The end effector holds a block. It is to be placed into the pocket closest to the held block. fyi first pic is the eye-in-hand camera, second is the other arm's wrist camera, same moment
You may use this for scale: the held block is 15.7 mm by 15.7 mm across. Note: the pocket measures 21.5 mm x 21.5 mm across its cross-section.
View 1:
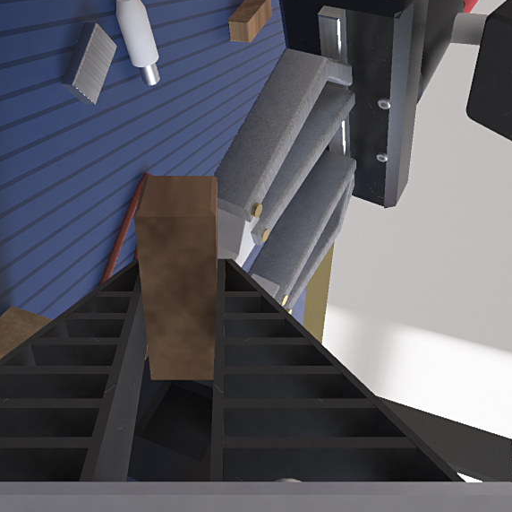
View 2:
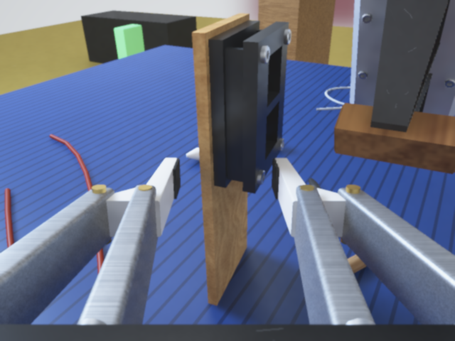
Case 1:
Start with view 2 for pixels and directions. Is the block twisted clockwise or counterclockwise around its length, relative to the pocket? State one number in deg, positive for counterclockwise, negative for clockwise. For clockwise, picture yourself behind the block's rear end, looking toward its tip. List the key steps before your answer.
Across its tip, its midline runs from (334, 139) to (341, 117)
Matched to the pocket, that would run from (334, 133) to (341, 122)
So it's rolled about 23° counterclockwise
Answer: +23
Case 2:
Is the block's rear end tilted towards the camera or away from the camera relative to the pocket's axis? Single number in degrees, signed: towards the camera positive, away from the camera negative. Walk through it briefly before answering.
If it were straight, the block would be seen about 86° from end-on
It's seen about 81° from end-on
Its rear end leans 86 - 81 = 5° towards the camera, so its tip points away from the camera
Answer: +5
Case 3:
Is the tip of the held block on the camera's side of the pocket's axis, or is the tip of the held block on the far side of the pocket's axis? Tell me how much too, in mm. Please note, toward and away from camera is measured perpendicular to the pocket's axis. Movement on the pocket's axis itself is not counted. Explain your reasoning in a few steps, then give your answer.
View 2: tip at (338, 127), pocket at (272, 130)
View 1: tip at (186, 356), pocket at (183, 413)
Let g be the gap along the axis, d the offset away from view 2's camera, and s the offset downward in view 2
s ≈ -4.9 mm
In view 2 it looks 28.2 mm out along the axis: 0.97 g + 0.23 d = 28.2
In view 1 it looks 3.0 mm across the axis (right is positive): -0.86 d - 0.51 s = 3.0
Solving: g = 29.2 mm, d = -0.6 mm
Answer: Camera's side, 0.6 mm
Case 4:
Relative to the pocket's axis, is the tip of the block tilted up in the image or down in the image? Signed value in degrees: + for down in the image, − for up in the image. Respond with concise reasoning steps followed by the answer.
Tip at (338, 127)
30 mm back along its center line: (412, 139)
If it were straight, that would be at (412, 137)
The difference has a component of 1.8 px down in the image
At about 2.47 px/mm, that's 1.8 / 2.47 = 0.7 mm
Its rear end leans asin(0.7 / 30) = 1° that way, so its tip points up in the image
Answer: -1
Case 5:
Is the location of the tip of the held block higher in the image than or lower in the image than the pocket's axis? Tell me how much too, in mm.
Higher, 4.9 mm
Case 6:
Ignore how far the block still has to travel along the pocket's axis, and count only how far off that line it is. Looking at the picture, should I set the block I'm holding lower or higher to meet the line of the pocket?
lower
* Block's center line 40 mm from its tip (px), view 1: (179, 222)
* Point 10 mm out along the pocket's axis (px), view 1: (180, 392)
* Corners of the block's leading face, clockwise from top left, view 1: (162, 336), (215, 336), (213, 379), (156, 379)
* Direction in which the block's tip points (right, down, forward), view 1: [0.00, 0.87, 0.50]
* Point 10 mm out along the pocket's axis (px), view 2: (293, 133)
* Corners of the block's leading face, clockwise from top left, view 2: (342, 105), (341, 127), (334, 149), (334, 127)
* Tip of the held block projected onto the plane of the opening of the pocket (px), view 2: (273, 119)
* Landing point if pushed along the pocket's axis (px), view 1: (196, 423)
